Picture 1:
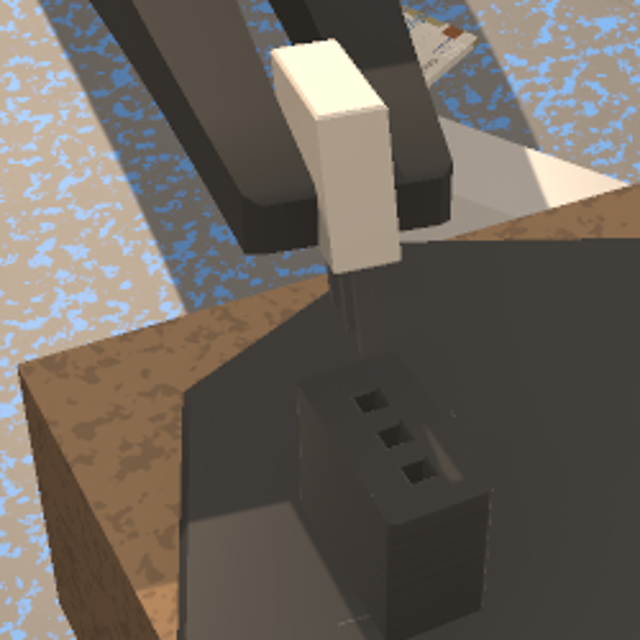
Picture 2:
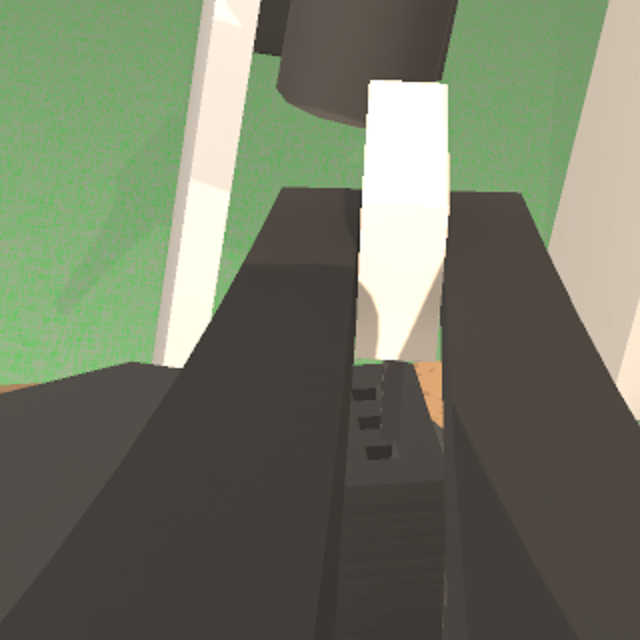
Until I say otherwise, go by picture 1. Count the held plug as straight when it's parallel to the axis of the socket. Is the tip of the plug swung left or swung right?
It's swung right.
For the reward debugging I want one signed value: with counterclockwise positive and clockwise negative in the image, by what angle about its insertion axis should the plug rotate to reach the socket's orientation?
9°
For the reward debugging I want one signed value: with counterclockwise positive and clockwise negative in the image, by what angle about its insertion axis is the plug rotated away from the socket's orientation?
-9°
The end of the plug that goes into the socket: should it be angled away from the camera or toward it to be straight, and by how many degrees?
Away from the camera, 12°
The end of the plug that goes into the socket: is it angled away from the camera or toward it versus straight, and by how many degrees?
Toward the camera, 12°
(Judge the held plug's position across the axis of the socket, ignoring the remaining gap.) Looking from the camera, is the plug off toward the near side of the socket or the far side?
Far side
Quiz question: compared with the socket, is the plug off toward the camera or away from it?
Away from it
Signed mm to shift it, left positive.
-3.8 mm
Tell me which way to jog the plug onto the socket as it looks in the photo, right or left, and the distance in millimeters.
Right, 3.8 millimeters
